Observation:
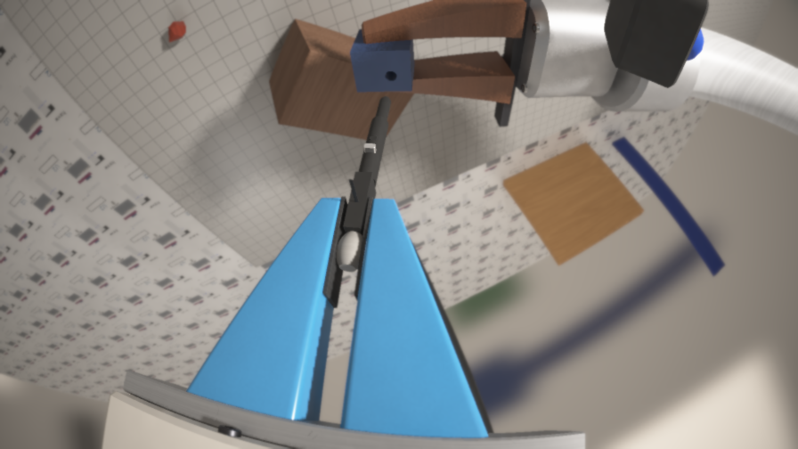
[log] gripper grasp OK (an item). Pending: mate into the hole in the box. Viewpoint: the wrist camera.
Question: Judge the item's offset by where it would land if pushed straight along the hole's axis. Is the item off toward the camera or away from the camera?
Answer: toward the camera

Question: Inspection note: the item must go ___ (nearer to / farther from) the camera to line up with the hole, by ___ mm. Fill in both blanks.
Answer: Farther from, 5.9 mm

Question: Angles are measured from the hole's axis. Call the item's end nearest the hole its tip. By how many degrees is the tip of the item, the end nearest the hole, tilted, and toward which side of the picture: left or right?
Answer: 2° to the right

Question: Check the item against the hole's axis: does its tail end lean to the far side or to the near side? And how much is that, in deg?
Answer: 0°
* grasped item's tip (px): (386, 99)
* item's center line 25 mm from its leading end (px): (374, 145)
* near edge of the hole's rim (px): (391, 71)
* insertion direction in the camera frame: [0.08, -0.85, 0.53]
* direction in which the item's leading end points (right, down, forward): [0.12, -0.84, 0.52]
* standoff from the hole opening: 2.47 cm
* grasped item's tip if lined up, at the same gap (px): (384, 110)
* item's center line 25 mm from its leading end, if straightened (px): (377, 145)
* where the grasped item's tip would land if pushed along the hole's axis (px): (392, 65)
